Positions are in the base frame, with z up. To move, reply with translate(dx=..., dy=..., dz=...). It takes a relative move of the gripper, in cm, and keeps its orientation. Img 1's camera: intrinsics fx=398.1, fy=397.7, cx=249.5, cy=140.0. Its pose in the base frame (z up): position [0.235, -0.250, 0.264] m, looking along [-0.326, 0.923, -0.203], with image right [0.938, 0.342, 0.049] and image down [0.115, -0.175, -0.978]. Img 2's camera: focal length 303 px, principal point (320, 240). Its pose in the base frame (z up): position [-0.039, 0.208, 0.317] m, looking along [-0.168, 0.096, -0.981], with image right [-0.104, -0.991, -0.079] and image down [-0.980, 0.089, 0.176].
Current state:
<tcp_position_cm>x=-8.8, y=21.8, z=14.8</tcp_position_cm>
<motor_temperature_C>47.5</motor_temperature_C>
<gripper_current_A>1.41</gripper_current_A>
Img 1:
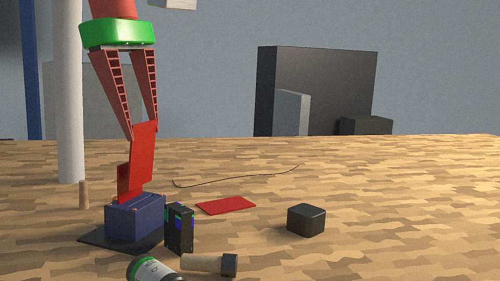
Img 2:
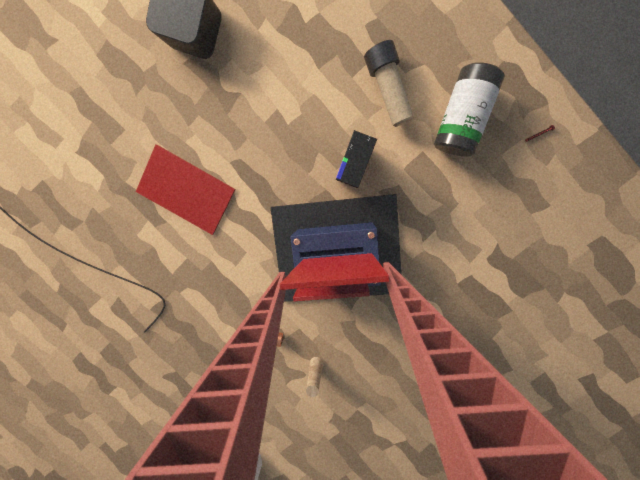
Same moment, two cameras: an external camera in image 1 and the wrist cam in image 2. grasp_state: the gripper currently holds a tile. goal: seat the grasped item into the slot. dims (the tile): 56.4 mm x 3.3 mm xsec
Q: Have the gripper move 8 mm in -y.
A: translate(dx=0.0, dy=-0.8, dz=0.0)
